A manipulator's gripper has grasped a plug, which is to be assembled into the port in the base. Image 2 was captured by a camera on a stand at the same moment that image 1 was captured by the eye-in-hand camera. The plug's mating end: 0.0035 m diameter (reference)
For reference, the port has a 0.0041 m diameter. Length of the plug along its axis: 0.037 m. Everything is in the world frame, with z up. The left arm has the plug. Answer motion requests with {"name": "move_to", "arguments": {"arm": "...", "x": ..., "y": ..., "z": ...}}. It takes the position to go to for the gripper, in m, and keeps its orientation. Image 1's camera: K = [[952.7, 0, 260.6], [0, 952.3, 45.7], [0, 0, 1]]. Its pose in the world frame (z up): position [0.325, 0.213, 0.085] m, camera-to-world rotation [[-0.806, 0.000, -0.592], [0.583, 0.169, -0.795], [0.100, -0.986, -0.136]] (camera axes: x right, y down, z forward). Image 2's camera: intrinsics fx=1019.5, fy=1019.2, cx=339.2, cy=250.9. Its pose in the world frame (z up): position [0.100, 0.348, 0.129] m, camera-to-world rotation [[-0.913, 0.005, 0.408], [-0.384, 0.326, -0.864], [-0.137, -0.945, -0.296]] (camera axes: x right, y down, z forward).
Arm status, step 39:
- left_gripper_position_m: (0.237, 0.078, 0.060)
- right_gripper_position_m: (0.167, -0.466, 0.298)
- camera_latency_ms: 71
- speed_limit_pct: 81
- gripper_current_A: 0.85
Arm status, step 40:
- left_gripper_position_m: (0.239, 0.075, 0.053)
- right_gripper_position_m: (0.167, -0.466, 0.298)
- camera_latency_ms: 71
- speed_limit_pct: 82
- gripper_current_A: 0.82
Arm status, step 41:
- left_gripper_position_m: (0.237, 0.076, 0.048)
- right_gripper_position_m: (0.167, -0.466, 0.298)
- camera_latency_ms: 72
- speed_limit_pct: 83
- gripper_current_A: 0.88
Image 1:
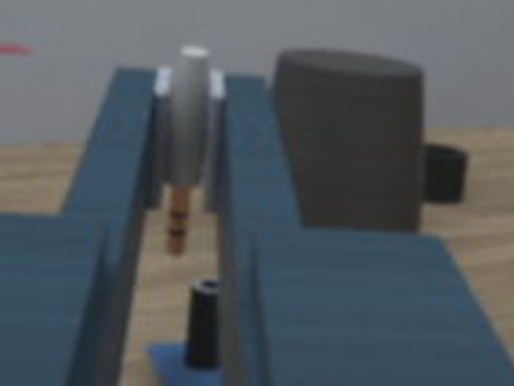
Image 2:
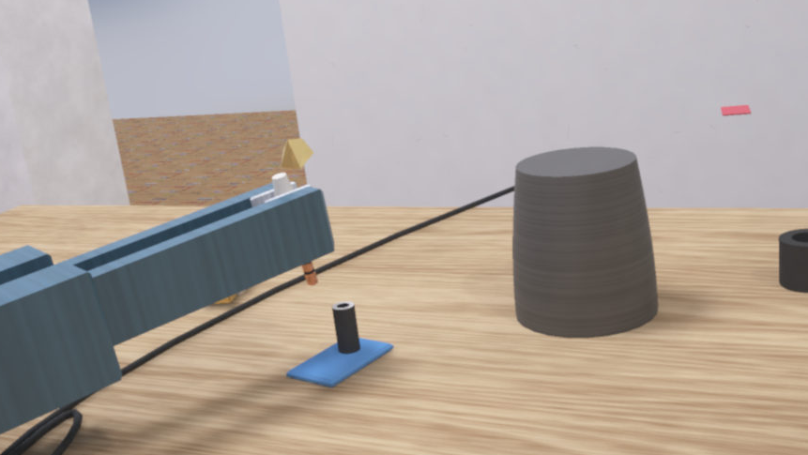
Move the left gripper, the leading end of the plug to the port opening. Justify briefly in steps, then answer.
Now at (0.237, 0.076, 0.048)
Move by (-0.009, -0.001, -0.008)
x: 0.237 - 0.009 = 0.228
y: 0.076 - 0.001 = 0.075
z: 0.048 - 0.008 = 0.040
Answer: {"name": "move_to", "arguments": {"arm": "left", "x": 0.228, "y": 0.075, "z": 0.040}}
